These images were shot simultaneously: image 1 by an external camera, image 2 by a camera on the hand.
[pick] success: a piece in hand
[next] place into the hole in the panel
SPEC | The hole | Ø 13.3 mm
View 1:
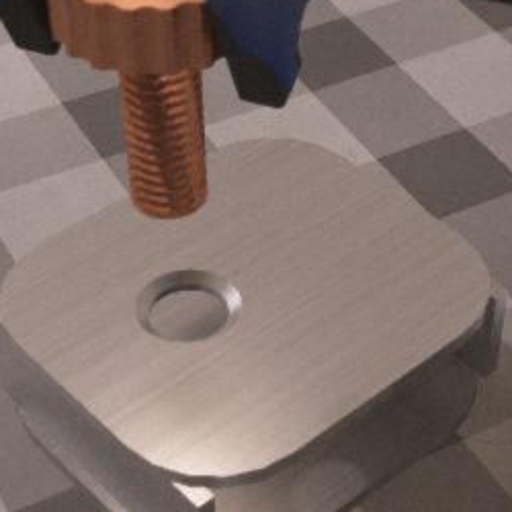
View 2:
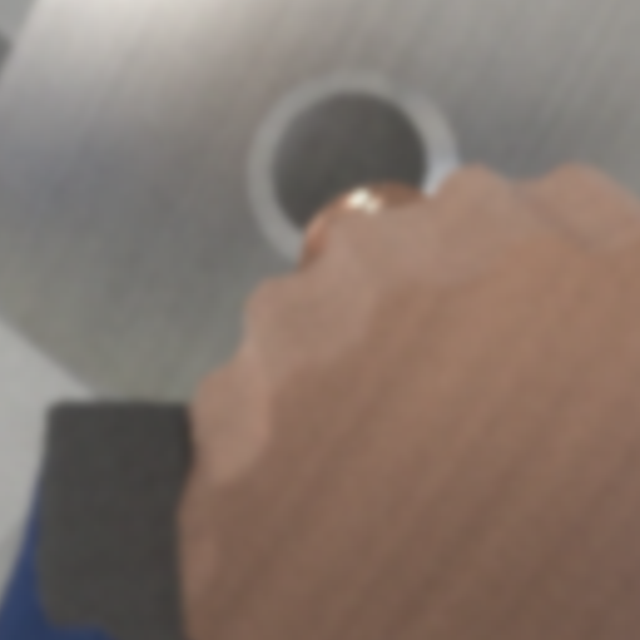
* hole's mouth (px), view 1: (188, 305)
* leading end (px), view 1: (169, 196)
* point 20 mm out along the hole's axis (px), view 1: (182, 211)
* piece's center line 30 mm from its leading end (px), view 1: (156, 27)
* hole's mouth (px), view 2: (354, 175)
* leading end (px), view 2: (384, 269)
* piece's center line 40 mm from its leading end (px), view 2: (557, 578)
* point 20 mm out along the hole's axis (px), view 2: (399, 244)
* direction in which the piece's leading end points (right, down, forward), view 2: [0.01, -0.33, 0.94]
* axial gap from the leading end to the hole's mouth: 23.2 mm
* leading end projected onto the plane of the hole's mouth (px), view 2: (334, 184)
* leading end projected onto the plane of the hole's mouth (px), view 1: (177, 306)

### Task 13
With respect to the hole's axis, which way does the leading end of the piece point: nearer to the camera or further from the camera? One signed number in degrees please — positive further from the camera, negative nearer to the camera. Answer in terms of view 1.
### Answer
0.0

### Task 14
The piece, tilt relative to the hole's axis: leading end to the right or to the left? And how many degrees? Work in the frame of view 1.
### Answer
0.0 deg

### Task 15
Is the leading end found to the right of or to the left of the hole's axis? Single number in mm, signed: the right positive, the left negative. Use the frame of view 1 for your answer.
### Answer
-1.8

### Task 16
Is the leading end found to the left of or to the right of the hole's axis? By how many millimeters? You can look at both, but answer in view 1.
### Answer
left, 1.8 mm

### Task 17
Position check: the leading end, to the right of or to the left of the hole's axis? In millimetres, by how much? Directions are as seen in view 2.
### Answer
left, 1.6 mm

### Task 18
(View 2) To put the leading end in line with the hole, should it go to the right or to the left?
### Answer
right
